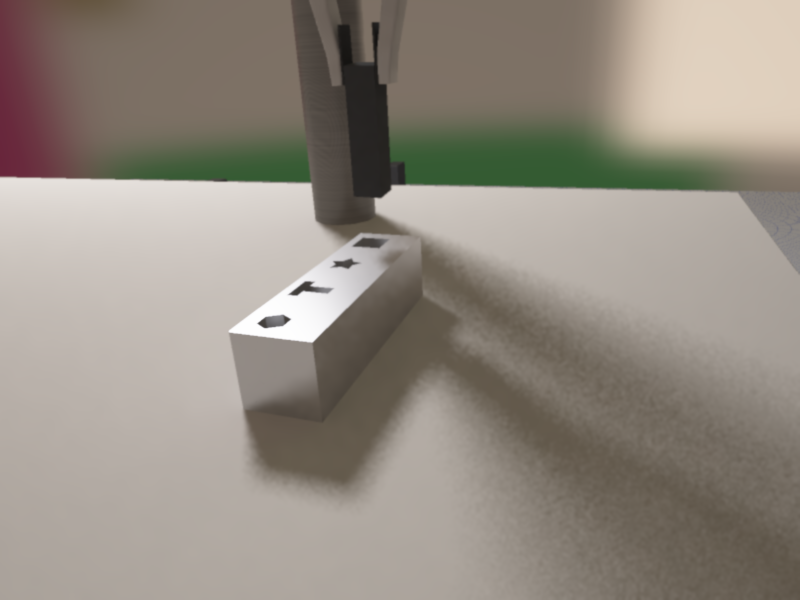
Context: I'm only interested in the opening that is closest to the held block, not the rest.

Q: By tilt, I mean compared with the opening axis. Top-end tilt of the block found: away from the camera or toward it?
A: The top end is tilted 4° toward the camera.
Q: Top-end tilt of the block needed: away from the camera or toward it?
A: The top end needs tilting 4° away from the camera.
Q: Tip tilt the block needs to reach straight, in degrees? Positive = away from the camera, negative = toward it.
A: -4°
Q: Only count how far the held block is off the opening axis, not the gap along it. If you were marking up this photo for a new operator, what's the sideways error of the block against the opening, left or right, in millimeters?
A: Right, 4.2 mm
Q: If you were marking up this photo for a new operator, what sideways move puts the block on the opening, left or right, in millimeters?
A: Left, 4.2 mm
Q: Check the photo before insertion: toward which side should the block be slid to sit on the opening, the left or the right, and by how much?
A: The left, 4.2 mm
